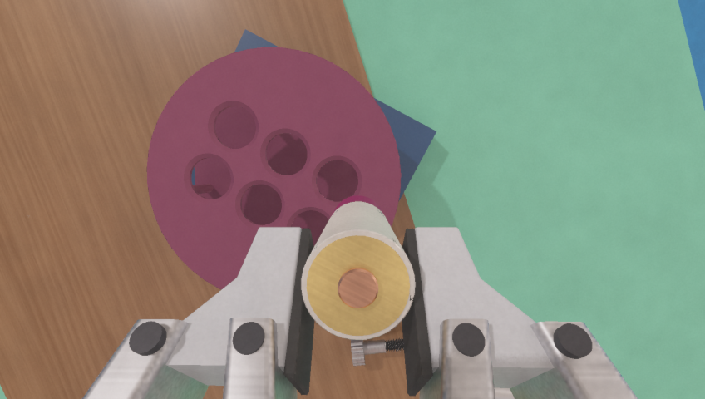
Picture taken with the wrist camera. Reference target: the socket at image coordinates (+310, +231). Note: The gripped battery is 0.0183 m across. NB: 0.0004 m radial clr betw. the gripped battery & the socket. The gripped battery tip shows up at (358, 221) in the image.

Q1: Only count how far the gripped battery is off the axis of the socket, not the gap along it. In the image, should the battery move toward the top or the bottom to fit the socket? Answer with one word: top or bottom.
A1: bottom

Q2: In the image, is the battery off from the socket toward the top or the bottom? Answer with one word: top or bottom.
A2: top

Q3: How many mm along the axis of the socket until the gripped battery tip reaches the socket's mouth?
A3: Hard to tell from nearly end-on: about 20 to 36 mm. A look from the side would help.

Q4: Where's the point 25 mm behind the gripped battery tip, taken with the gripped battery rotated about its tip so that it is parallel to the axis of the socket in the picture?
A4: (358, 235)

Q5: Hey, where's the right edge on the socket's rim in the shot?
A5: (331, 231)

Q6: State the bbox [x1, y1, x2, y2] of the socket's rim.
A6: [290, 211, 331, 252]

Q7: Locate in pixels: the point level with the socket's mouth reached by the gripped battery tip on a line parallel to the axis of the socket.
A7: (358, 209)

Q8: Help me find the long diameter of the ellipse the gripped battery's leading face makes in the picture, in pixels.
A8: 52

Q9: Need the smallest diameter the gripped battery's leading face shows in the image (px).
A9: 51

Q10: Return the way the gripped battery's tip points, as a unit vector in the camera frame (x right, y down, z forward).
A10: [0.02, -0.10, 1.00]

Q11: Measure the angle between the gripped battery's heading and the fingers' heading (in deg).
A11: 46

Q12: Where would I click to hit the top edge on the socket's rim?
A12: (310, 210)
